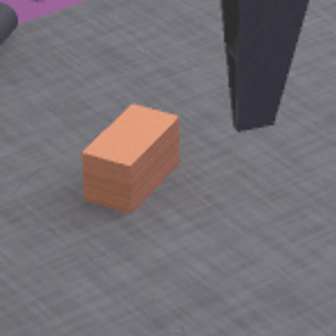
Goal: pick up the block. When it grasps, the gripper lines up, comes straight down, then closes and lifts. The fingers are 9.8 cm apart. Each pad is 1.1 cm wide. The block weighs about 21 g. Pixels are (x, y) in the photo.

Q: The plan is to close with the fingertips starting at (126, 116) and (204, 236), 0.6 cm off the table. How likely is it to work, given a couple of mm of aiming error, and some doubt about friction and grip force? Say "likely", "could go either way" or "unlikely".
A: likely
